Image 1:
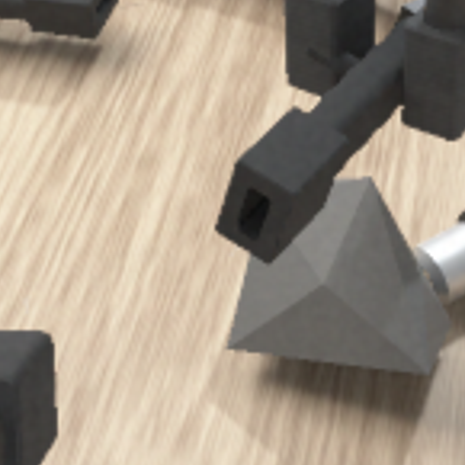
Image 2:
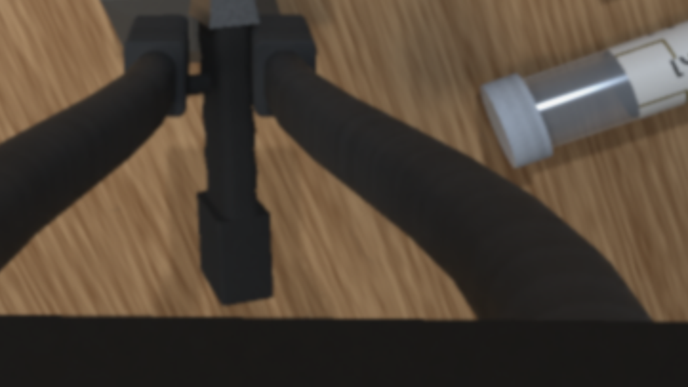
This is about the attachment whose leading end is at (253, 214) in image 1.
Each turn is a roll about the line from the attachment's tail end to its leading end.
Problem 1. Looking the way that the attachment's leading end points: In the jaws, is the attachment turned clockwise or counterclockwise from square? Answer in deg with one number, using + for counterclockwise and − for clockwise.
16
